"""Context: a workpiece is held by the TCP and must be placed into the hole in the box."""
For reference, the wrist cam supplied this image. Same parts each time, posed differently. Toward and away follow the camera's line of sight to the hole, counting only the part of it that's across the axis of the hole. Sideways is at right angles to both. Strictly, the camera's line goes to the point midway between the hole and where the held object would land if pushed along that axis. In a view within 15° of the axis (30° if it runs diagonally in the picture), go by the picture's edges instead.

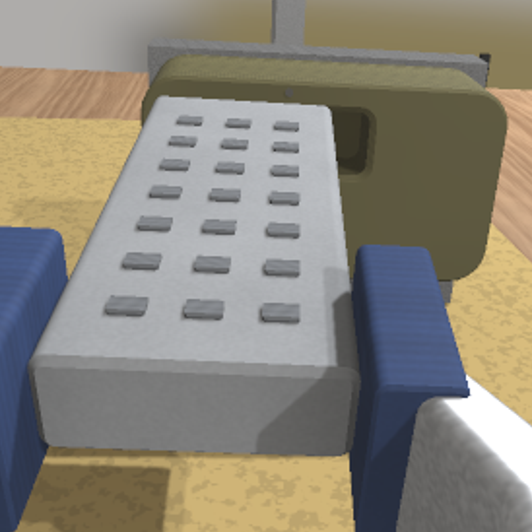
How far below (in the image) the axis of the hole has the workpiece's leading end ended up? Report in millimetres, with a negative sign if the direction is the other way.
-6.6

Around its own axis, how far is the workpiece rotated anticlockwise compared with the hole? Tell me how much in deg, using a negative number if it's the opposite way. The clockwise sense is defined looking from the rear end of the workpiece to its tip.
0

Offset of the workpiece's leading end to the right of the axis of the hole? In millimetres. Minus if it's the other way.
-10.7

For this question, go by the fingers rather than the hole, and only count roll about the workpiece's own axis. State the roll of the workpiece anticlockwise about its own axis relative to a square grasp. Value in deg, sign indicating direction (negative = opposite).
0

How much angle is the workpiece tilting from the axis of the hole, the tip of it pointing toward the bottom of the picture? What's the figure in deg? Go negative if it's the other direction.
-6
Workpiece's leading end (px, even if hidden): (243, 131)
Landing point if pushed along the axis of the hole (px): (243, 117)
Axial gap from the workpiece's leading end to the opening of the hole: 13.1 mm

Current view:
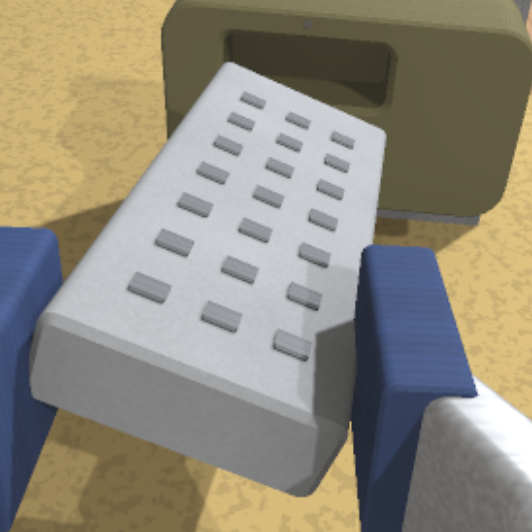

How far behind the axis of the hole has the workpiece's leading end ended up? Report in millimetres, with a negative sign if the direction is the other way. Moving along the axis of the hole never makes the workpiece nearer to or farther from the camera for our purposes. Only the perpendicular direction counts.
+2.7

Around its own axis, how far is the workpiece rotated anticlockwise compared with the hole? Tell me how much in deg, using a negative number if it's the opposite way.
-18

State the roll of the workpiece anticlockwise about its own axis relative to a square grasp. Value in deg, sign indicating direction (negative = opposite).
-18

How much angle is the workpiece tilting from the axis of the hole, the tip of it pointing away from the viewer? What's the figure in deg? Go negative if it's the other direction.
+4
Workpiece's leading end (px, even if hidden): (296, 123)
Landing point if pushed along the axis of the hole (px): (304, 84)
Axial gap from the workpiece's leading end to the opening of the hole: 22.0 mm

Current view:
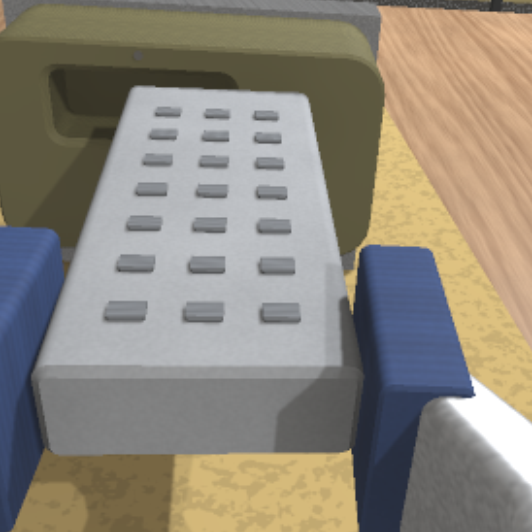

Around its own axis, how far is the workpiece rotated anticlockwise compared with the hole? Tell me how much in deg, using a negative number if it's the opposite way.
0

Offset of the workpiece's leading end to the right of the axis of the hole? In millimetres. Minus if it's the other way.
+17.7

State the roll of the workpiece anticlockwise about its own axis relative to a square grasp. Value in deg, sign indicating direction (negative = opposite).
0

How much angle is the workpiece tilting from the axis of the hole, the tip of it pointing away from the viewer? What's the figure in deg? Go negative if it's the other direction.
0
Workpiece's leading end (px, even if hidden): (219, 119)
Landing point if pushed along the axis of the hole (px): (220, 115)
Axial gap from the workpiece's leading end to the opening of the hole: 2.9 mm

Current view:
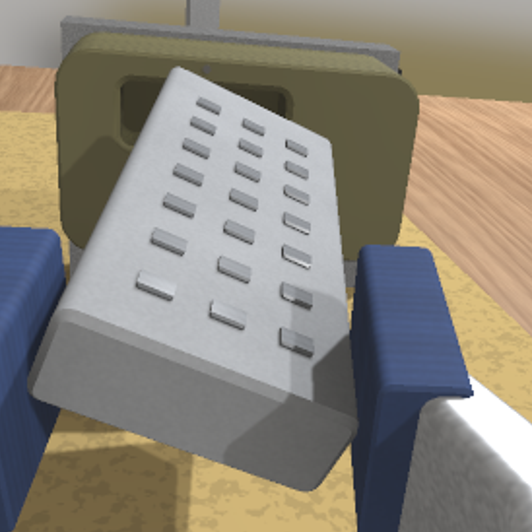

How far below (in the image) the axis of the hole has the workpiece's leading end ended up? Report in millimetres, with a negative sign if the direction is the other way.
-1.5

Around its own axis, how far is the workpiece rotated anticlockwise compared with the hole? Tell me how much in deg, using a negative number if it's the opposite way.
-21

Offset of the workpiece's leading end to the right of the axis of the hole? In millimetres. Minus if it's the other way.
+8.2

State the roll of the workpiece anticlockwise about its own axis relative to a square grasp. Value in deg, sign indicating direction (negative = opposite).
-23

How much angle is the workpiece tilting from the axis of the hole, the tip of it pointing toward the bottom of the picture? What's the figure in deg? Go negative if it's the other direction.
-6
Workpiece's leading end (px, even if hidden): (243, 131)
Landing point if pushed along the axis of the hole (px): (236, 113)

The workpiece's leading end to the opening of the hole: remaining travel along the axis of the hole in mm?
Can't tell exactly when looking along the axis: roughly 4 to 25 mm. A side view would settle it.

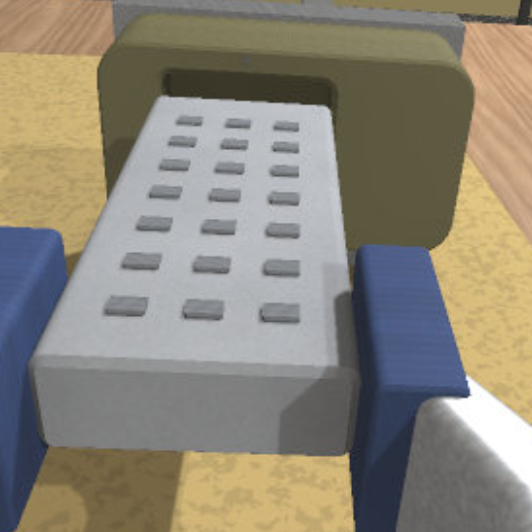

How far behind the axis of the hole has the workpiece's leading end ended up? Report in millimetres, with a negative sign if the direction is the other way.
0.0

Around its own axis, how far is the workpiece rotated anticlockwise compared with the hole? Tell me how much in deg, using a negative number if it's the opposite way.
0

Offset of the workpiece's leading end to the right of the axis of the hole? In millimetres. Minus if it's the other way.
0.0

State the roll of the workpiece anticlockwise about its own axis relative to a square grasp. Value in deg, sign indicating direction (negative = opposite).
0

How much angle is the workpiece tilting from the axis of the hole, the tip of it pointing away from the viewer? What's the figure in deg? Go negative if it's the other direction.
0
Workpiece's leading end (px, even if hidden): (243, 131)
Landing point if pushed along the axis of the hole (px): (246, 112)
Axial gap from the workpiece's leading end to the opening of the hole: 13.5 mm

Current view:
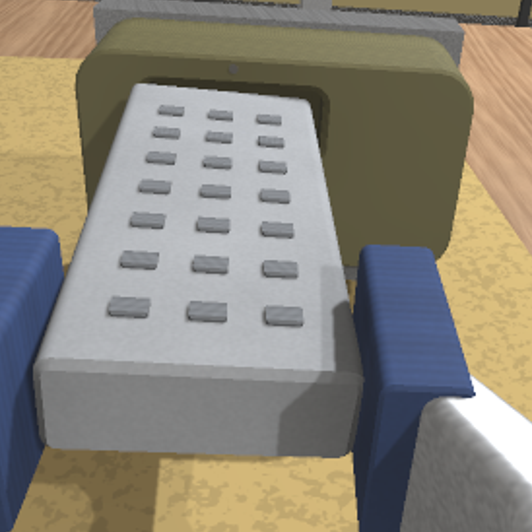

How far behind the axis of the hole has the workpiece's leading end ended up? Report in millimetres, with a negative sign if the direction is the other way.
-0.6

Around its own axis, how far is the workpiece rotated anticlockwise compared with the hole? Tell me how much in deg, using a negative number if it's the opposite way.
-3

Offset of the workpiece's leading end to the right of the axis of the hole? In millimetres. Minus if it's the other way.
-2.8

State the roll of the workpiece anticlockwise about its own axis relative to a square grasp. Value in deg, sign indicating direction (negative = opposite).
-3

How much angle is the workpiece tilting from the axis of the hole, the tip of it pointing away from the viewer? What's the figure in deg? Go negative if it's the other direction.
-1
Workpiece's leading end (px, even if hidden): (221, 121)
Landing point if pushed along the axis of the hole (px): (222, 117)
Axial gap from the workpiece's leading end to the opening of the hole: 2.8 mm

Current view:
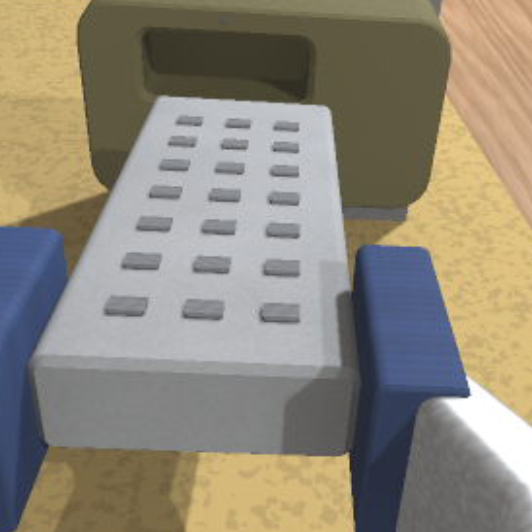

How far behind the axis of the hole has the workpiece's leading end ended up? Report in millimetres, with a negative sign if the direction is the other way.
+5.3

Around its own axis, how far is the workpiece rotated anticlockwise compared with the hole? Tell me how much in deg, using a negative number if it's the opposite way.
0

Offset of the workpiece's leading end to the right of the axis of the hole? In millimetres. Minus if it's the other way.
+6.0

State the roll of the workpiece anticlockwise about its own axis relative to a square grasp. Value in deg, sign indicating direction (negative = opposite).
0

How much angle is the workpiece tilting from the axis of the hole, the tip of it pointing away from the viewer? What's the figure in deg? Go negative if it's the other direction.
+4
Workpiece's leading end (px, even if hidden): (243, 131)
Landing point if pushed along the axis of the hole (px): (246, 94)
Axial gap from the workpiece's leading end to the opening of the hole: 22.2 mm

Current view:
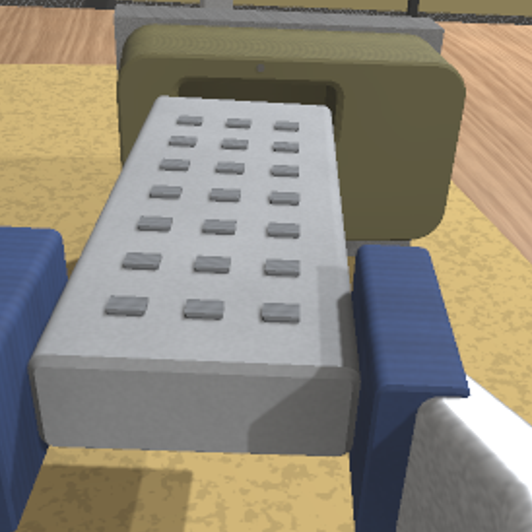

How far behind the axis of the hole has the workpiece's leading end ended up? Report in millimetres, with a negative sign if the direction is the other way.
-6.1

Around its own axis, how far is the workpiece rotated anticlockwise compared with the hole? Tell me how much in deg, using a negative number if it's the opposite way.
0

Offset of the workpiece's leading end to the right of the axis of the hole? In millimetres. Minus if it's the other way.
-4.8

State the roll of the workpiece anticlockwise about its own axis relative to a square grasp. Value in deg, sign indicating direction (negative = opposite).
0

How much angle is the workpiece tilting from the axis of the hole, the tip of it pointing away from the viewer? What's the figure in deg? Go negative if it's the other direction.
+2
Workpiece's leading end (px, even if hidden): (243, 131)
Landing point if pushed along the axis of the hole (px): (235, 98)
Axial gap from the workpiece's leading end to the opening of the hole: 24.6 mm
